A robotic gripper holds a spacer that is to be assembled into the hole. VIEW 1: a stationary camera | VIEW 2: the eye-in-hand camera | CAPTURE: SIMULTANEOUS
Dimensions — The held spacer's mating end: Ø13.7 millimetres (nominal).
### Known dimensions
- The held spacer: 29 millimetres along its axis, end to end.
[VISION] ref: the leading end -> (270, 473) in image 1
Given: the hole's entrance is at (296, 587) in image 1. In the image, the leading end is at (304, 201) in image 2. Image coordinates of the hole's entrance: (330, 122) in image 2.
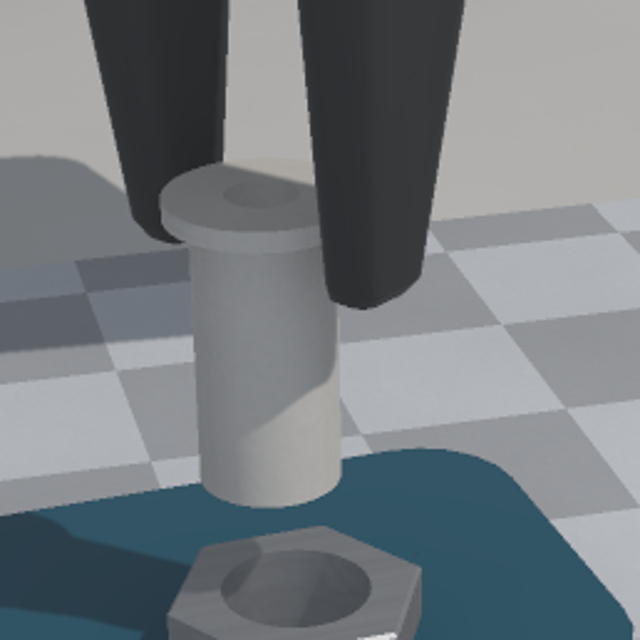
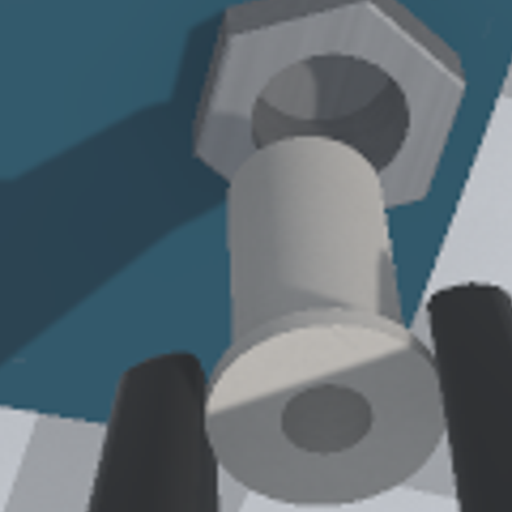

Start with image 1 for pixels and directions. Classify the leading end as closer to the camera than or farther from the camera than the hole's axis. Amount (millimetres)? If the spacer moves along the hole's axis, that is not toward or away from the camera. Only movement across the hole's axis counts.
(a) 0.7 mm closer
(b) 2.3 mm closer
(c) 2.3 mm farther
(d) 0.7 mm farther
c

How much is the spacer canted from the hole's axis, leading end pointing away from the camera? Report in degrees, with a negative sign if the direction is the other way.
0

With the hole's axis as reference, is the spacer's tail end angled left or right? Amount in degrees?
0°

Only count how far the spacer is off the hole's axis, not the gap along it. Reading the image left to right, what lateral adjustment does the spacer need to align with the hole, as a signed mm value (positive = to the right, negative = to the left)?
+2.2 mm

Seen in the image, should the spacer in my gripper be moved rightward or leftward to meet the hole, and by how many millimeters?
Rightward, 2.2 mm

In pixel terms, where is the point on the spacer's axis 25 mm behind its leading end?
(263, 231)

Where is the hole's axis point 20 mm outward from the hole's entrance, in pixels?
(291, 405)

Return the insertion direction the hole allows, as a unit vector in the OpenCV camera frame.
[0.03, 0.87, 0.50]

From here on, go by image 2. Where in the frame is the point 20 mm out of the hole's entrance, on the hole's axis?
(347, 251)

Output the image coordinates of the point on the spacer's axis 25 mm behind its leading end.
(323, 388)

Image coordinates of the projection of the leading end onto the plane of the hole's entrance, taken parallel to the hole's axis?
(297, 129)

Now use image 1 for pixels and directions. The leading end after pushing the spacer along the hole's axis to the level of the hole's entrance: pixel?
(273, 576)
